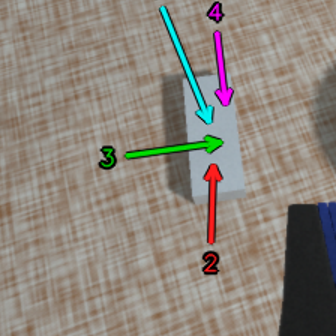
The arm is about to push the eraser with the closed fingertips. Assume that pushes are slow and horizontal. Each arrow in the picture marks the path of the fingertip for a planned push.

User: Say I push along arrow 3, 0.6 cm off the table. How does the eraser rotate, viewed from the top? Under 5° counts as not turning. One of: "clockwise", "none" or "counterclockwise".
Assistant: counterclockwise
